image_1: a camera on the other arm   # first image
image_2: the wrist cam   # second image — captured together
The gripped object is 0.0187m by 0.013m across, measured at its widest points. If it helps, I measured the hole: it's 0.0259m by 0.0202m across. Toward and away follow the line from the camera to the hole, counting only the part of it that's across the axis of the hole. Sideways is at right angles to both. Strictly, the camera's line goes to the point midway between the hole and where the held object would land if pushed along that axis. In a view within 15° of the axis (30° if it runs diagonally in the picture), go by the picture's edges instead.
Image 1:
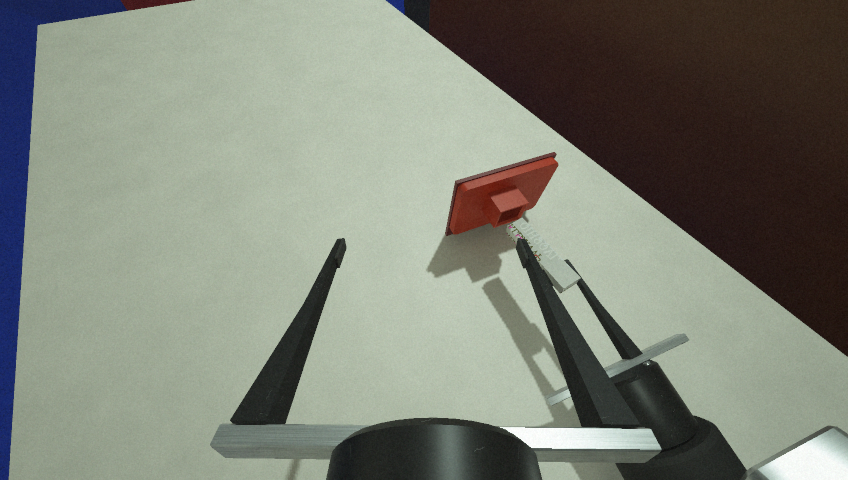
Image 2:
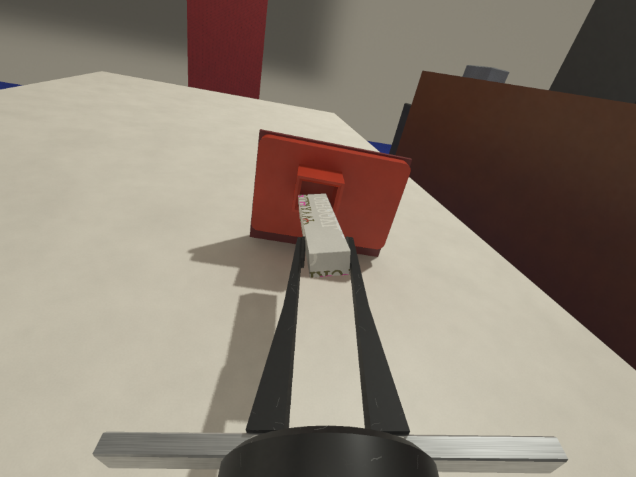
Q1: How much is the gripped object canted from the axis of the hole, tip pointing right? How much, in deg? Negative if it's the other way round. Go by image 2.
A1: -6

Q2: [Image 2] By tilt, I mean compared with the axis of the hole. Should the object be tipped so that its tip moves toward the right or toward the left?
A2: Its tip should move toward the right.

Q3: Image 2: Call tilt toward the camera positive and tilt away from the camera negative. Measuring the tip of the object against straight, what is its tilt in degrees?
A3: -3°

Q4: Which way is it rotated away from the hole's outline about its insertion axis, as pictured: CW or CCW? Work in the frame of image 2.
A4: CCW

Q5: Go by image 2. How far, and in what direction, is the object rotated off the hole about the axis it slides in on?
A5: 11 degrees counterclockwise

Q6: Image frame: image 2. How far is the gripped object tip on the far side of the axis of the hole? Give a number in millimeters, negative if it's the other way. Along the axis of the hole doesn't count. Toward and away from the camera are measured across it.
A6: -1.1

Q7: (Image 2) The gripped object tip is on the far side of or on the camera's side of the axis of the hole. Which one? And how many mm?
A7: 1.1 mm to the camera's side
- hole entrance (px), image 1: x=510, y=215
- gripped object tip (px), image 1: x=513, y=225
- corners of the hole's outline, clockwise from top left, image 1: x=503, y=213, x=524, y=206, x=518, y=217, x=497, y=224
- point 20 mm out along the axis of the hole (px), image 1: x=521, y=230
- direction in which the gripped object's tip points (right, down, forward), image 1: [-0.48, -0.71, 0.51]
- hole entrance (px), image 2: x=317, y=198
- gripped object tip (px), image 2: x=312, y=203
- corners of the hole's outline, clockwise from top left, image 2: x=302, y=181, x=338, y=188, x=332, y=213, x=297, y=207
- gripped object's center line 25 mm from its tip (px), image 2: x=316, y=217
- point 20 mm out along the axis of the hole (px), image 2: x=317, y=209
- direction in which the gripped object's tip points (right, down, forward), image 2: [-0.12, -0.46, 0.88]
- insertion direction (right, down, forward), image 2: [-0.01, -0.51, 0.86]
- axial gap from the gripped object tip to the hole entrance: 11.7 mm
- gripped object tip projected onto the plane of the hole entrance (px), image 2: x=312, y=196
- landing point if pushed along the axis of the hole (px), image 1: x=507, y=216

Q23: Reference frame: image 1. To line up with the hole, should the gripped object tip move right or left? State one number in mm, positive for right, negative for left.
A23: 3.0

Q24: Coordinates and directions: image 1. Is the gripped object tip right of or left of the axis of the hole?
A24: left
